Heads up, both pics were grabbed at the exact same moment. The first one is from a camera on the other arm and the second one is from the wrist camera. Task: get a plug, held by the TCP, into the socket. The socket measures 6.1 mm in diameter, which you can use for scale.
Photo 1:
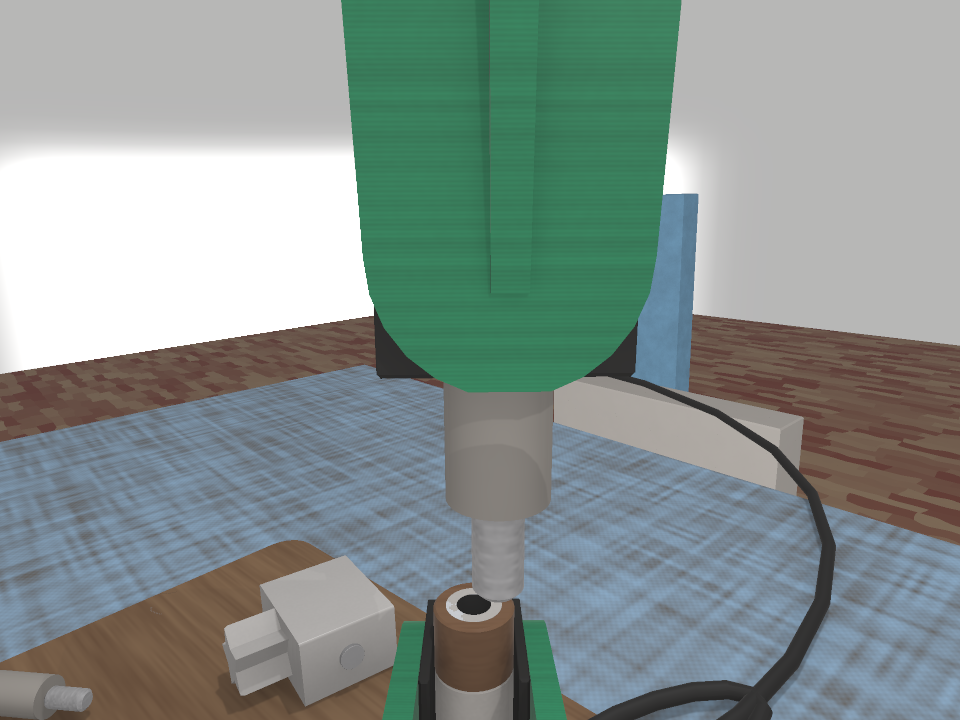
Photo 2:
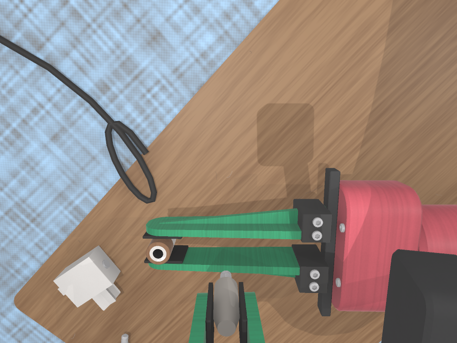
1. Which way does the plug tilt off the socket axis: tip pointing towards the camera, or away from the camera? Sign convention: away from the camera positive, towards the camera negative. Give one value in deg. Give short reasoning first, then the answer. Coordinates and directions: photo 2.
Tip at (225, 274)
30 mm back along its center line: (226, 314)
If it were straight, that would be at (226, 314)
The difference has a component of 0.2 px away from the camera
At about 2.24 px/mm, that's 0.2 / 2.24 = 0.1 mm
Its back end leans asin(0.1 / 30) = 0° that way
Answer: 0
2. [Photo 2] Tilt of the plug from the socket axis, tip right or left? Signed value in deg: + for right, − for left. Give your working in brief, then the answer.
Tip at (225, 274)
30 mm back along its center line: (226, 314)
If it were straight, that would be at (226, 314)
The difference has a component of 0.1 px left
At about 2.48 px/mm, that's 0.1 / 2.48 = 0.0 mm
Its back end leans asin(0.0 / 30) = 0° that way
Answer: 0
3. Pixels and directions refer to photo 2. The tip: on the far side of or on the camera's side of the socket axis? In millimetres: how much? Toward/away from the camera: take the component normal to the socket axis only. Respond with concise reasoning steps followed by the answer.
Photo 2: tip at (225, 274), socket at (158, 253)
Photo 1: tip at (497, 591), socket at (473, 604)
Let g be the gap along the axis, d the offset away from photo 2's camera, and s the offset to the right in photo 2
s ≈ 38.0 mm
In photo 2 it looks -3.1 mm out along the axis: 0.48 g + 0.86 d - 0.18 s = -3.1
In photo 1 it looks 1.2 mm out along the axis: 0.82 g + 0.13 d - 0.55 s = 1.2
Solving: g = 28.8 mm, d = -11.7 mm
Answer: 11.7 mm to the camera's side
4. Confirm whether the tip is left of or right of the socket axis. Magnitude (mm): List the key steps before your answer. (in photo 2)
Tip at (225, 274), socket at (158, 253)
Gap along the axis ≈ 28.7 mm
Pushed straight in, it lands at (225, 248)
Its miss has a component of 64.8 px right
Scale that way ≈ 1.71 px/mm
Offset = 64.8 / 1.71 = 37.9 mm
Answer: 37.9 mm right
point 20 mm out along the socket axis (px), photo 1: (473, 500)
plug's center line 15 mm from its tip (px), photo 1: (498, 459)
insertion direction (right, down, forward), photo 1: [0.00, 0.97, 0.24]
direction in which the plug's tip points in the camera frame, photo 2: [-0.02, -0.20, 0.98]
